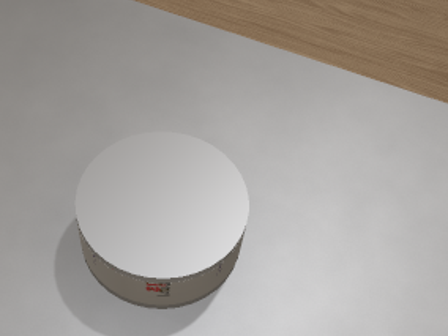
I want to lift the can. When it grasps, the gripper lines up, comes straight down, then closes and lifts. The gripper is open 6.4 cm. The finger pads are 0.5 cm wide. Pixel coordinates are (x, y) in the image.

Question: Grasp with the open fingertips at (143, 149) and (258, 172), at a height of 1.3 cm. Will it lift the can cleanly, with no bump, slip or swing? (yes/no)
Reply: no
